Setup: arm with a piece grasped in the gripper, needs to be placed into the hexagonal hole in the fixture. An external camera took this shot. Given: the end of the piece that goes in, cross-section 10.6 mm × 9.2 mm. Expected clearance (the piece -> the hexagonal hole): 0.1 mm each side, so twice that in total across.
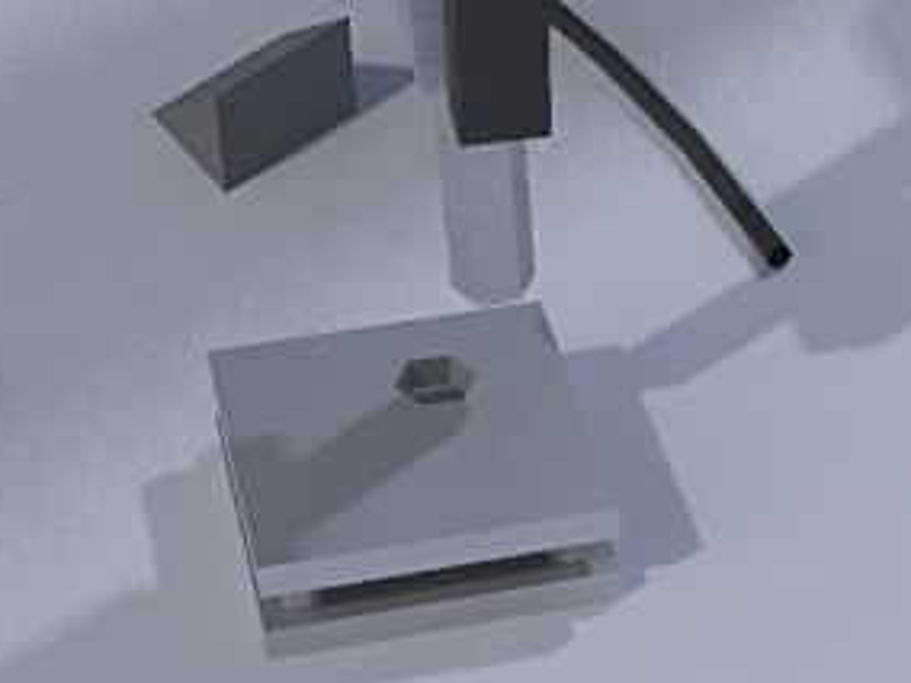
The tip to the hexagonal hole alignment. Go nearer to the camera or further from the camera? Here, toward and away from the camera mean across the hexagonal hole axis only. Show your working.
Tip at (494, 285), hexagonal hole at (436, 380)
Gap along the axis ≈ 13.2 mm
Pushed straight in, it lands at (497, 368)
Its miss has a component of 8.1 px further from the camera
Scale that way ≈ 4.81 px/mm
Offset = 8.1 / 4.81 = 1.7 mm
So: nearer

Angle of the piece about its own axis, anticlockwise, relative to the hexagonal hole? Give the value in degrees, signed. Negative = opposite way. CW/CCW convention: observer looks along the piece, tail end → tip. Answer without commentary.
-2

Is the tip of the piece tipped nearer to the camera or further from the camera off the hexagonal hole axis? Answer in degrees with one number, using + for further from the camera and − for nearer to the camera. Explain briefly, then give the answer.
Tip at (494, 285)
20 mm back along its center line: (482, 153)
If it were straight, that would be at (488, 149)
The difference has a component of 3.8 px nearer to the camera
At about 4.63 px/mm, that's 3.8 / 4.63 = 0.8 mm
Its tail end leans asin(0.8 / 20) = 2° that way, so its tip points further from the camera
So: 2

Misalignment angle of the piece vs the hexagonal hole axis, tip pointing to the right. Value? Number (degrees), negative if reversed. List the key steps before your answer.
Tip at (494, 285)
20 mm back along its center line: (482, 153)
If it were straight, that would be at (488, 149)
The difference has a component of 6.3 px to the left
At about 8.35 px/mm, that's 6.3 / 8.35 = 0.8 mm
Its tail end leans asin(0.8 / 20) = 2° that way, so its tip points to the right
So: 2
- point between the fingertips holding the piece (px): (481, 64)
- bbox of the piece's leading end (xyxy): [460, 264, 527, 306]
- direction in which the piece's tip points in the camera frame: [0.04, 0.71, 0.70]
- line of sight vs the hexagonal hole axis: 52 deg
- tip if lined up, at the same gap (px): (430, 296)
